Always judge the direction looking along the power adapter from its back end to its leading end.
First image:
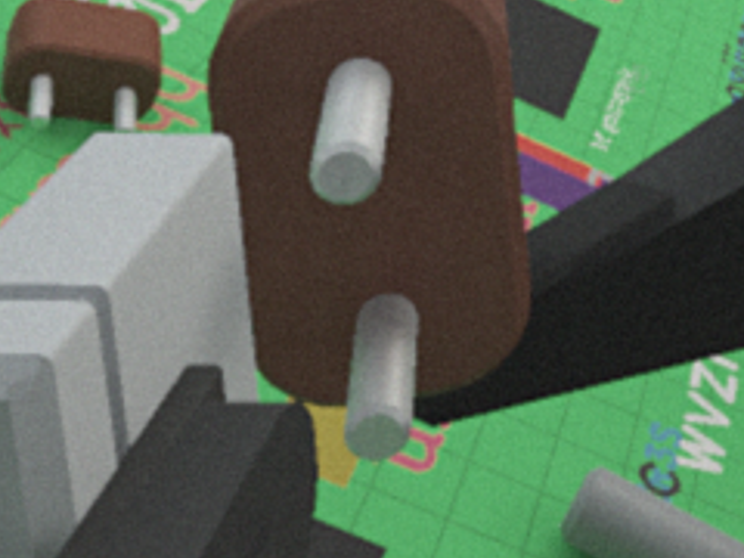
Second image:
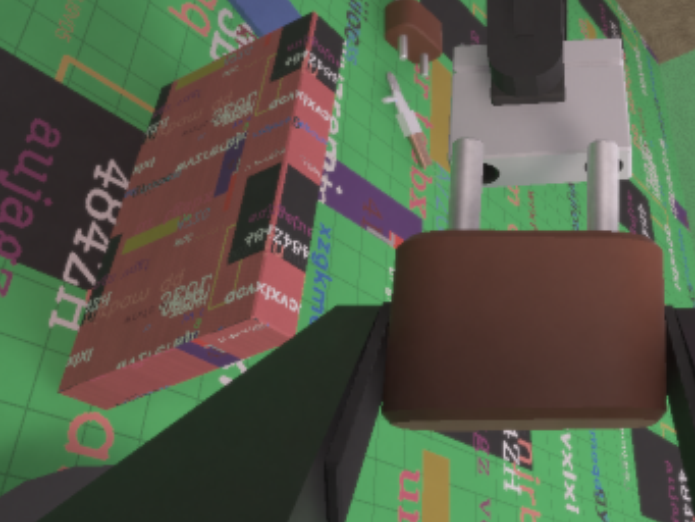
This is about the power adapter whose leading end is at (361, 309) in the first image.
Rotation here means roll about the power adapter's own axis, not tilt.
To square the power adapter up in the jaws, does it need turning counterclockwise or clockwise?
Clockwise

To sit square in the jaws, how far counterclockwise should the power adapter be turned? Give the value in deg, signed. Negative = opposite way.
-3
